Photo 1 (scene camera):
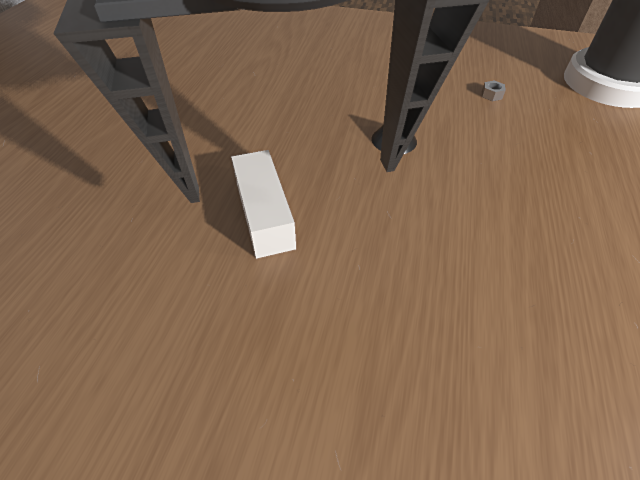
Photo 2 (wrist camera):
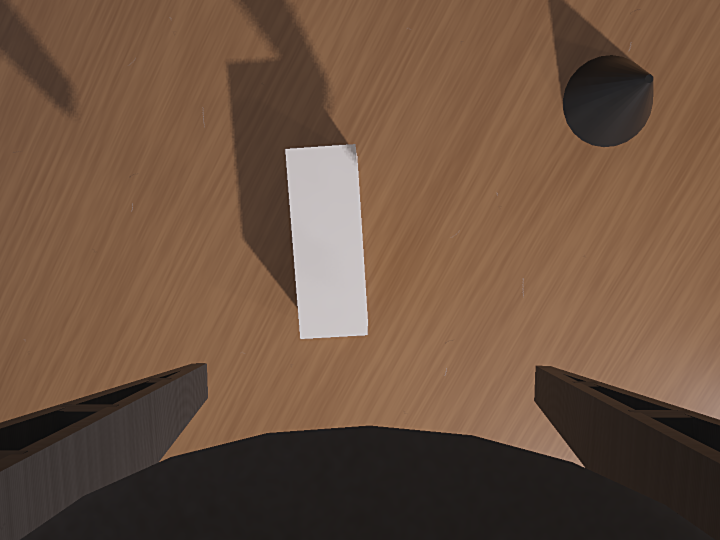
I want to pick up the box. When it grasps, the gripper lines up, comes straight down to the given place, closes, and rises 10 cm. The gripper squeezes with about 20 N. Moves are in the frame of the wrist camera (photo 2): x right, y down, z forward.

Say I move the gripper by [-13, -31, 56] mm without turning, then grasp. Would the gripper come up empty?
No
